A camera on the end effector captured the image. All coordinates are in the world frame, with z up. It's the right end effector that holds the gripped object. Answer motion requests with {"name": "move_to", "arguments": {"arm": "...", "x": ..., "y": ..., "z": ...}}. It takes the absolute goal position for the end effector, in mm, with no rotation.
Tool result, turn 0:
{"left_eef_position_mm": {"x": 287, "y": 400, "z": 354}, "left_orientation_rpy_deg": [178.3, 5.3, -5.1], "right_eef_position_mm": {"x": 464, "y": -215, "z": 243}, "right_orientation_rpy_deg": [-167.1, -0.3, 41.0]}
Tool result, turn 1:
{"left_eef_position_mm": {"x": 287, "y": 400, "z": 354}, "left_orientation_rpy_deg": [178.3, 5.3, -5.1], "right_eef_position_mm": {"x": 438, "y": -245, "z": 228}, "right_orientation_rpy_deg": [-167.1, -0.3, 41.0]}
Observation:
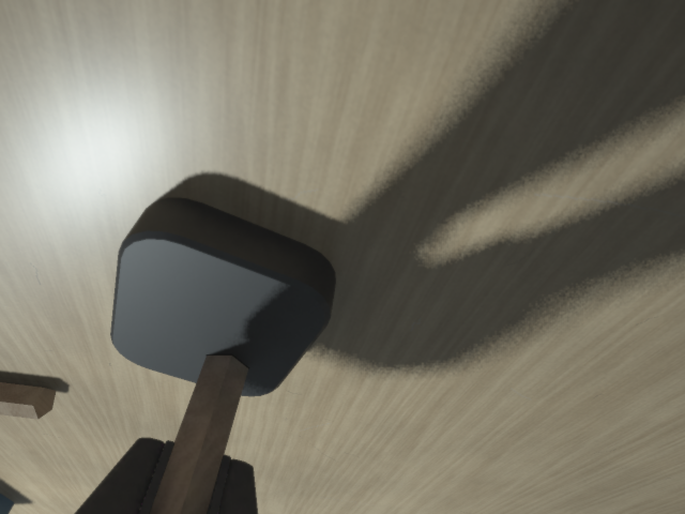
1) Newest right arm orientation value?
[-167.1, -0.3, 41.0]
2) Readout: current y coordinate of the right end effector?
-245 mm
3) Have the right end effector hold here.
{"name": "move_to", "arguments": {"arm": "right", "x": 438, "y": -245, "z": 228}}
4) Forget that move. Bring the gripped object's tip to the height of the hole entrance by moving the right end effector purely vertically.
{"name": "move_to", "arguments": {"arm": "right", "x": 438, "y": -245, "z": 228}}
